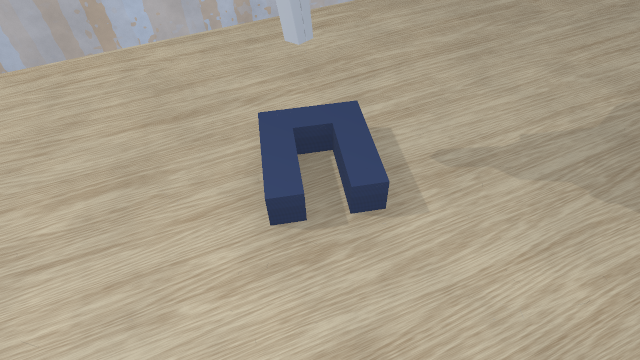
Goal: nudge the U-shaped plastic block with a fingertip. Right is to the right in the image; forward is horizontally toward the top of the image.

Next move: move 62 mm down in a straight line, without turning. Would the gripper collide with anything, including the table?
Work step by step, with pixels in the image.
Path of the gripper's tip: (299, 39) to (304, 116)
Height above the table: 101 mm to 39 mm
Nothing is in the way.
Answer: No.
